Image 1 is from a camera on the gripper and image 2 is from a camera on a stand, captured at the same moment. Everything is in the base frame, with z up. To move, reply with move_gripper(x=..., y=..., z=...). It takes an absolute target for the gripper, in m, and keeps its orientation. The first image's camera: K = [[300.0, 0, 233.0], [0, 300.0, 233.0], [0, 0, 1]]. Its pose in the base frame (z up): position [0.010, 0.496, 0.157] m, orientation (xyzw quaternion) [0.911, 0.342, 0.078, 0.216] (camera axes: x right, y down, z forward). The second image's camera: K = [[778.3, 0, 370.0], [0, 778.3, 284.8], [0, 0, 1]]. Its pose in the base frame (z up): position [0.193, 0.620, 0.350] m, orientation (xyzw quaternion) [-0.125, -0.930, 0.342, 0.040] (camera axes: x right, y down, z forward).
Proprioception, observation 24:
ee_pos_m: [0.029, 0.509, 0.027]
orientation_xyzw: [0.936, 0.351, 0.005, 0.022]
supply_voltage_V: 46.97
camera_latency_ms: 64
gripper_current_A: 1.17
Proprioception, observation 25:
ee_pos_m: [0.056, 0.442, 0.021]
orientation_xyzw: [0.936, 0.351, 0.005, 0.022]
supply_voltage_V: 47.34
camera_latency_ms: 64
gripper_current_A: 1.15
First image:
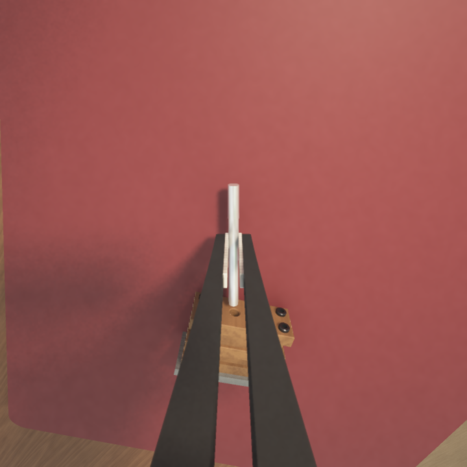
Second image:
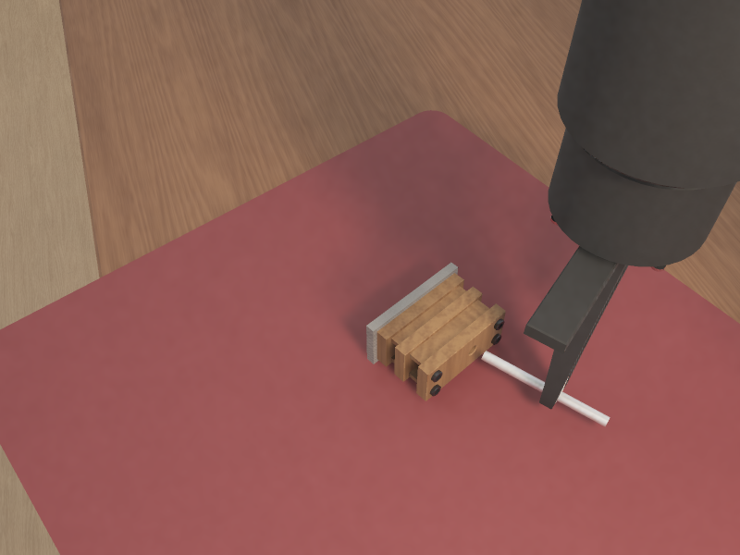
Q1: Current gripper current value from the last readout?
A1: 1.15 A
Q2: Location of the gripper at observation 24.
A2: [0.029, 0.509, 0.027]
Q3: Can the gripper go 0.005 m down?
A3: move_gripper(x=0.056, y=0.442, z=0.016)
